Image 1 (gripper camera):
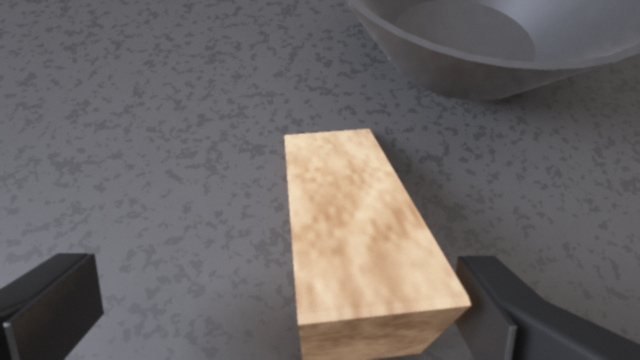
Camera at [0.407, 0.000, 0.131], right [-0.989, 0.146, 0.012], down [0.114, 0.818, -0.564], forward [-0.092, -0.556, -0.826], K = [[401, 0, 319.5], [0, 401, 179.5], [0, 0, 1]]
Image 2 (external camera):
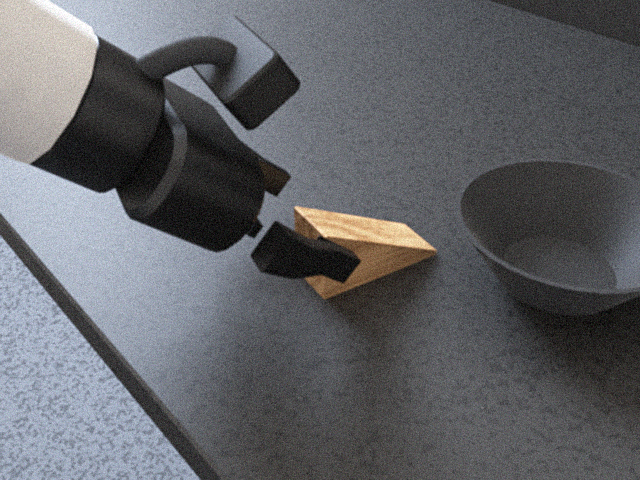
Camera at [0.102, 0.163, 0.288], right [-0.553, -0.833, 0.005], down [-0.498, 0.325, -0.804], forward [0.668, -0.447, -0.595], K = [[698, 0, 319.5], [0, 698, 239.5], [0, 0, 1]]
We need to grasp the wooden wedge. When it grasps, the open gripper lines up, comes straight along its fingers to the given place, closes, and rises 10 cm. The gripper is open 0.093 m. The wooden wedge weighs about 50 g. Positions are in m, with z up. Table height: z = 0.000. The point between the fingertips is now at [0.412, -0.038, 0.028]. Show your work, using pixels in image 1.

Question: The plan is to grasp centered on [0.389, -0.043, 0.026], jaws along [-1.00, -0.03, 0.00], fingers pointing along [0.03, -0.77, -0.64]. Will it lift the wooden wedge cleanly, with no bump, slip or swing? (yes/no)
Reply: Open fingertips: [187, 288] and [511, 234]
Their height above the table: 0.026 m
Way in: clear.
The fingers overlap it by 0.031 m from their tips.
Width at the pads: 0.037 m
Once gripped, the pads press on it head-on.
Weight: about 50 g
Center of mass: [350, 242]
The pads can hold that.
Answer: yes
